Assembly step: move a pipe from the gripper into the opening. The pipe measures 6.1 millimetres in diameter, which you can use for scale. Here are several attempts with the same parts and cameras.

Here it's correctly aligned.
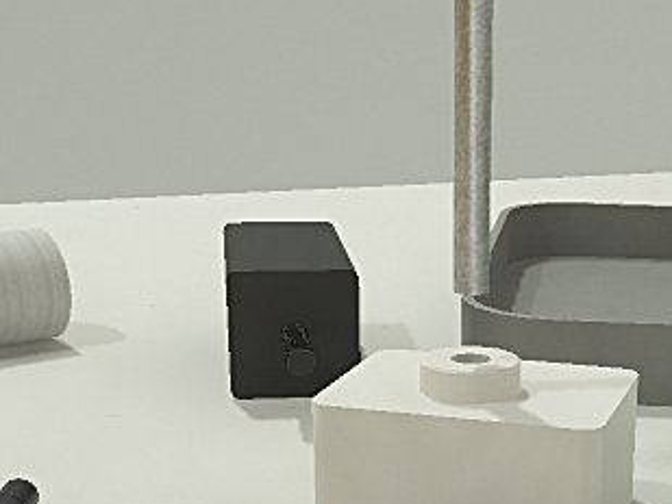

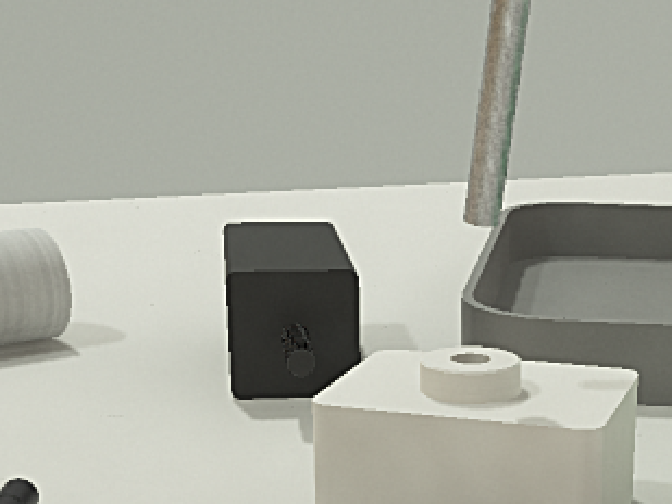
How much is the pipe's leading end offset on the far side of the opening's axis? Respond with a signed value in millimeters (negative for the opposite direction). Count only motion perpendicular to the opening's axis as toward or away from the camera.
-1

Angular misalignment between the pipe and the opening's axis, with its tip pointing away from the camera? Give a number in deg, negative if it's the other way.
7

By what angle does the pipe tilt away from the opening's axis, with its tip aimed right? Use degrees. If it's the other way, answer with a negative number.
-7
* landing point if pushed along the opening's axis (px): (479, 359)
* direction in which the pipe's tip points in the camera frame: [-0.15, 0.88, 0.46]

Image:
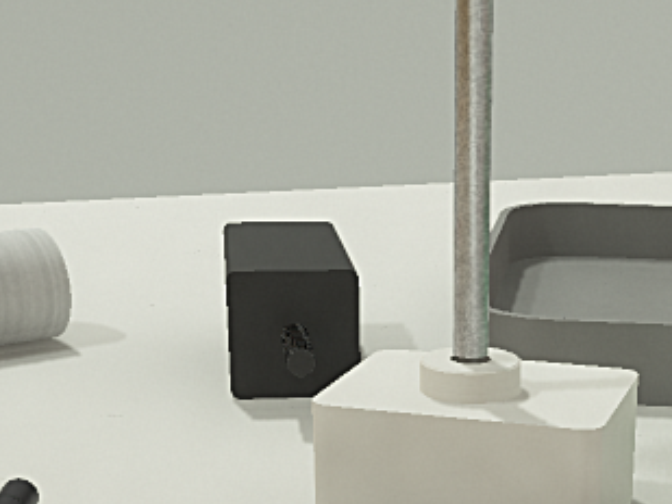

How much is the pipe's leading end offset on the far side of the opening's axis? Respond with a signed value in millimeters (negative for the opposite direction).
0

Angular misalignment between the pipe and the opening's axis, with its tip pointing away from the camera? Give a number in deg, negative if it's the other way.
0

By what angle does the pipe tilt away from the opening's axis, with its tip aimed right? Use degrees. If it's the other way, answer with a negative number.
0
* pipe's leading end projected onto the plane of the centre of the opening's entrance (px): (470, 358)
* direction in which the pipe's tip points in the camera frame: [-0.03, 0.93, 0.35]

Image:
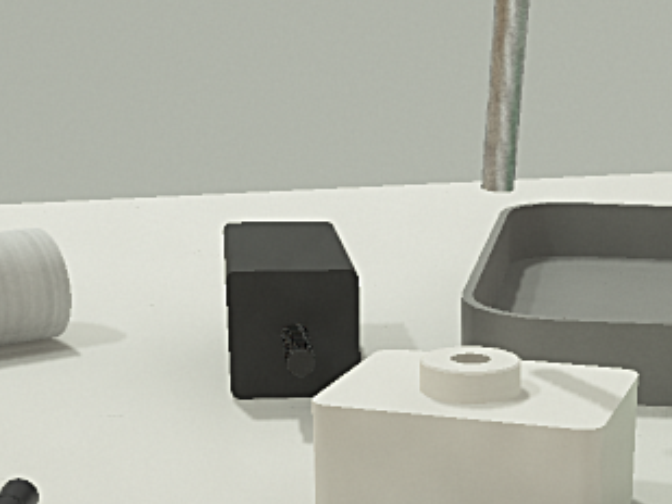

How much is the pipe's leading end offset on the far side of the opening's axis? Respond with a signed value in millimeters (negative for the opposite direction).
29

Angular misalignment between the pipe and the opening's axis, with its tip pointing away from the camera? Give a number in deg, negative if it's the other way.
4

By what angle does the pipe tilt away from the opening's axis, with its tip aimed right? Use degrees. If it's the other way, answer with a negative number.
-4
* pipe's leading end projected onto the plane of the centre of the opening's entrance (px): (495, 319)
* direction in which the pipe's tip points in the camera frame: [-0.09, 0.90, 0.42]

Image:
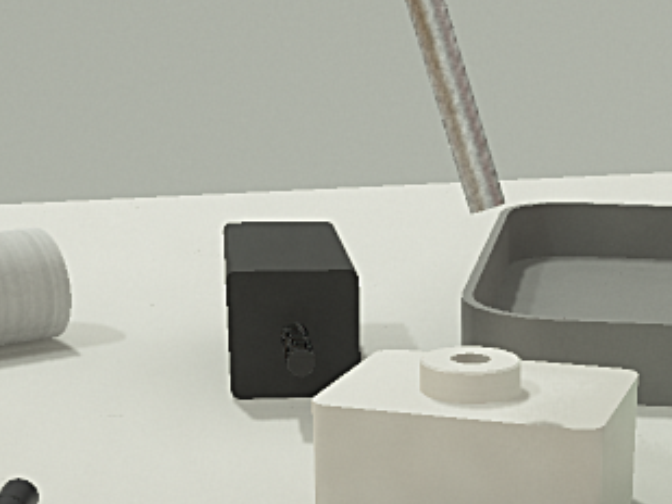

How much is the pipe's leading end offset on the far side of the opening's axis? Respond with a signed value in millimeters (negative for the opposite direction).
-2

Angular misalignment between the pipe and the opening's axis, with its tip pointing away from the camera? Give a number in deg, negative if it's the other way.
-6

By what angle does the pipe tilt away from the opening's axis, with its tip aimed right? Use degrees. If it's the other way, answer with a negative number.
18
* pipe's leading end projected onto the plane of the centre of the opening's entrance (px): (486, 361)
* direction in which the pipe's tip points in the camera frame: [0.28, 0.92, 0.26]

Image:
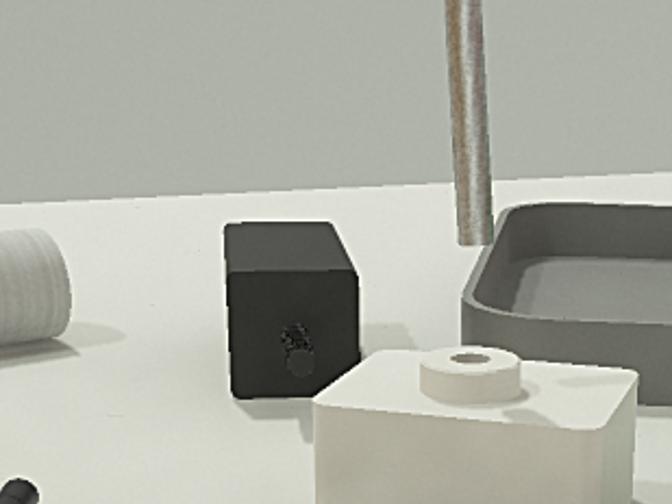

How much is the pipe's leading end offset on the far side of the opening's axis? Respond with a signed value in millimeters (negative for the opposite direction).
1

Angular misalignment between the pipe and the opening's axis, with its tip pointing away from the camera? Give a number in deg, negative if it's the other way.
-4

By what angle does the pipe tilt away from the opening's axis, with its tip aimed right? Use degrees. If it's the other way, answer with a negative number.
4
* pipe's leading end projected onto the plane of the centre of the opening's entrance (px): (475, 356)
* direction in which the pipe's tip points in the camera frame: [0.04, 0.96, 0.29]

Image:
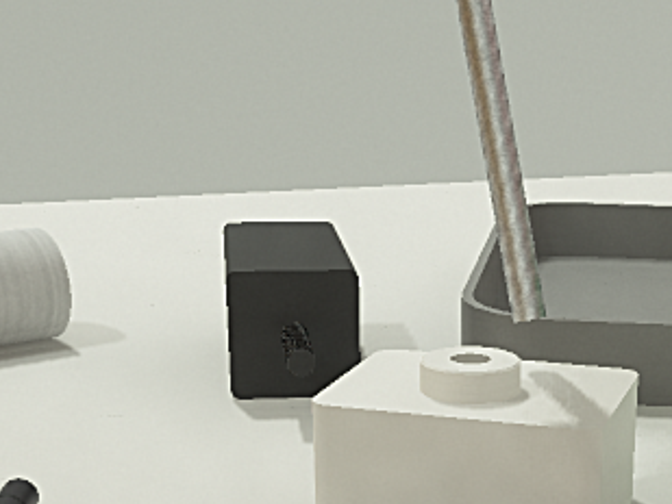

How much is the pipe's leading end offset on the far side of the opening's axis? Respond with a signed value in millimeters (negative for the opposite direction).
15

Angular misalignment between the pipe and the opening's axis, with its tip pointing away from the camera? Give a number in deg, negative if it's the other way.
-11

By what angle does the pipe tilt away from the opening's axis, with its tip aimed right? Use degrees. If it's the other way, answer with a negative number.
11
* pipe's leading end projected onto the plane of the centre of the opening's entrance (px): (529, 338)
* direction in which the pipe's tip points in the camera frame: [0.17, 0.97, 0.18]

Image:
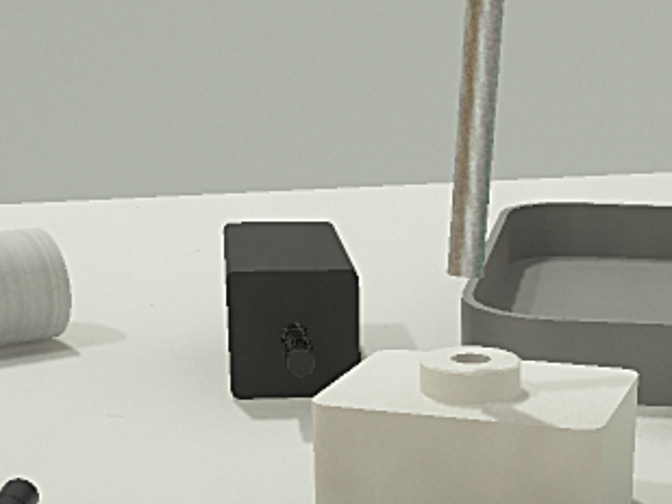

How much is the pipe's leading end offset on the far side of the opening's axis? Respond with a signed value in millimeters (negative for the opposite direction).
-1

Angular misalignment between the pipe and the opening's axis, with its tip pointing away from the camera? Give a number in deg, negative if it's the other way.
-4

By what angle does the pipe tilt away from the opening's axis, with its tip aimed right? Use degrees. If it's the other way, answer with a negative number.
-4
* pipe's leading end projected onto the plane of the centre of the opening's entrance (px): (464, 359)
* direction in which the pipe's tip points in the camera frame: [-0.09, 0.95, 0.29]
